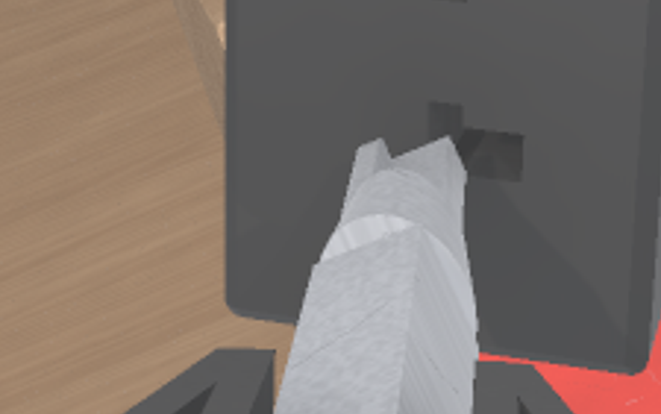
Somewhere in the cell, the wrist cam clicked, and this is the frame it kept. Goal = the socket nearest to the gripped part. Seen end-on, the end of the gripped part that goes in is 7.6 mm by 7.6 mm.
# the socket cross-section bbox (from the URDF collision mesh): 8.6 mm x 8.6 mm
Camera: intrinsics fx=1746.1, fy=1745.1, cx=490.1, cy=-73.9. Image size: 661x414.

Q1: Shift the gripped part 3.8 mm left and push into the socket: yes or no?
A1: No. That move goes the wrong way. Swing the gripped part's back end 12° left and 3° down in the image, pivoting on its tip. Roll it 26° clockwise, as seen from its back end. Shift the gripped part 3.8 mm right. Then guide it straight in.
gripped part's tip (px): (417, 168)
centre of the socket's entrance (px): (474, 152)
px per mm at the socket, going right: 11.2
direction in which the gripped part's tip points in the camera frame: [0.01, -0.21, 0.98]
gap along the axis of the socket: 5.0 mm
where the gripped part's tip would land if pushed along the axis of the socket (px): (431, 146)
